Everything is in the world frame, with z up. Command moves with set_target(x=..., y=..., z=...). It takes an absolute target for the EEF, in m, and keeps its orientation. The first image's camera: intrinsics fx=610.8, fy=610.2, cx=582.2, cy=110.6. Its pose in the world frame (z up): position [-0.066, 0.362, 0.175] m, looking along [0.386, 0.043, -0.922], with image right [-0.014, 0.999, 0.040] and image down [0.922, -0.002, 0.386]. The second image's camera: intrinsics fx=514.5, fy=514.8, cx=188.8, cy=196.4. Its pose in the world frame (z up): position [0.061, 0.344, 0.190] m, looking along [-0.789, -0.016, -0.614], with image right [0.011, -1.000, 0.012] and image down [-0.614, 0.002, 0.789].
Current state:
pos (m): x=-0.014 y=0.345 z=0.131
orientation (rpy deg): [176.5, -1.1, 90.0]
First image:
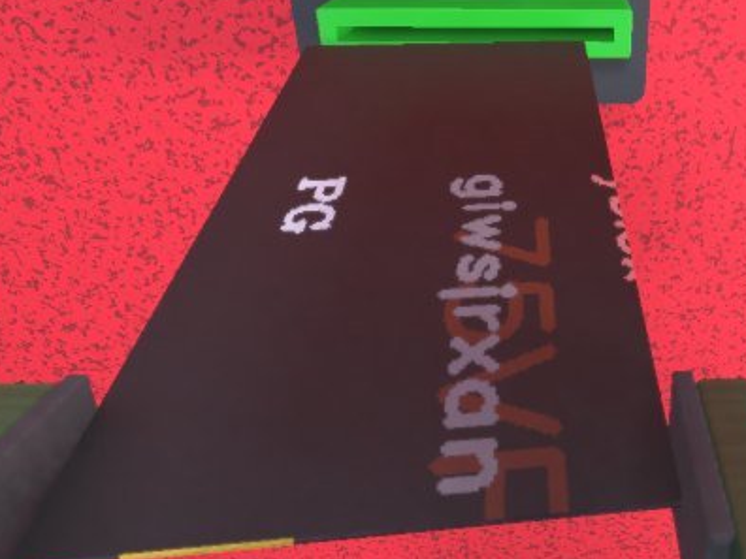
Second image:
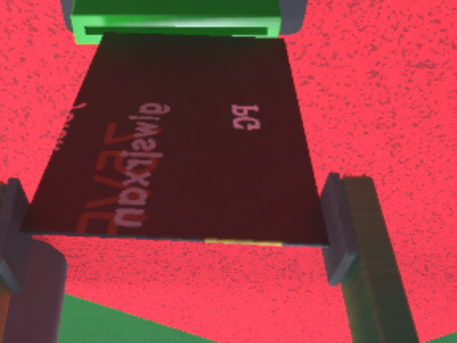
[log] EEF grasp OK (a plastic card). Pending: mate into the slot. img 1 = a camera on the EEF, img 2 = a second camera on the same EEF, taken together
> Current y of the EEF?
0.345 m
